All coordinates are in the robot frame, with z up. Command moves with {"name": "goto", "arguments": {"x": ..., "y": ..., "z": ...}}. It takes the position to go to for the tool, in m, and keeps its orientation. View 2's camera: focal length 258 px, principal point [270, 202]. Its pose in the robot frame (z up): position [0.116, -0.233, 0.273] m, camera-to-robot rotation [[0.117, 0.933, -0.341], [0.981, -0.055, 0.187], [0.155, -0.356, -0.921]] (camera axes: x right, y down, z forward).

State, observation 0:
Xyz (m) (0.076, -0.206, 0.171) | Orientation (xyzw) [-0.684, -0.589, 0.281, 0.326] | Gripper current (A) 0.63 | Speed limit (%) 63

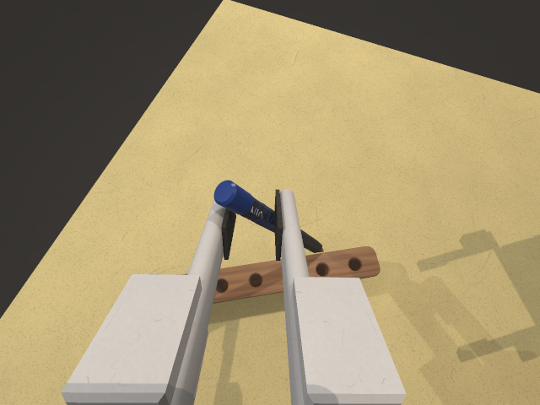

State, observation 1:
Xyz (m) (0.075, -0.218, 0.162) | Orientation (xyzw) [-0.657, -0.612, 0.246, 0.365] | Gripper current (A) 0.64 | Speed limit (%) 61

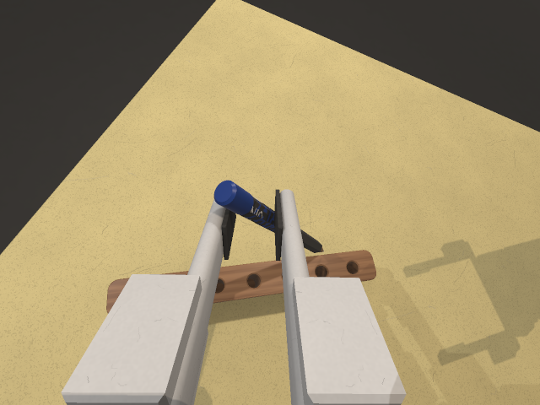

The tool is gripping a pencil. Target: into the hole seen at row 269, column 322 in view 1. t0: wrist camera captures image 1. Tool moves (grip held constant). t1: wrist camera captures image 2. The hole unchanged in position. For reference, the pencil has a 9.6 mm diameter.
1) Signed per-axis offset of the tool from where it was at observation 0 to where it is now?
(-0.001, -0.012, -0.009)
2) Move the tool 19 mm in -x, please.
{"name": "goto", "arguments": {"x": 0.056, "y": -0.218, "z": 0.162}}
